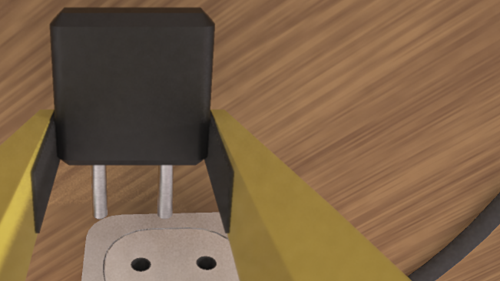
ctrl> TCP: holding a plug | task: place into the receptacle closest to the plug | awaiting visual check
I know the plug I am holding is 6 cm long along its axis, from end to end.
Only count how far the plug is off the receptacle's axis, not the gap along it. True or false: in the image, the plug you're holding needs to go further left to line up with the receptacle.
False
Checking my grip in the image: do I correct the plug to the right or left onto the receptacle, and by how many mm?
Right, 11.8 mm
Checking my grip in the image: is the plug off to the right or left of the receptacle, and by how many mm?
Left, 11.8 mm
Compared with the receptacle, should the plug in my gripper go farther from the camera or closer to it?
It should go closer to the camera.
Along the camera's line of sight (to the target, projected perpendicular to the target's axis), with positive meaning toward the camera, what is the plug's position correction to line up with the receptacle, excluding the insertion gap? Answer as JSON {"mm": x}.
{"mm": 7.8}
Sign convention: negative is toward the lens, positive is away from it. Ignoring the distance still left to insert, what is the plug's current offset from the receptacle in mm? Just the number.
7.8
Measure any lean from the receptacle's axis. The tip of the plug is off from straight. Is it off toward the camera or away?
toward
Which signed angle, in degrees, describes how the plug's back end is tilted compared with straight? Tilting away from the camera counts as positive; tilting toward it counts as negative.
+7°
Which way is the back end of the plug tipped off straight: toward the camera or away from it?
The back end is tipped away from the camera.
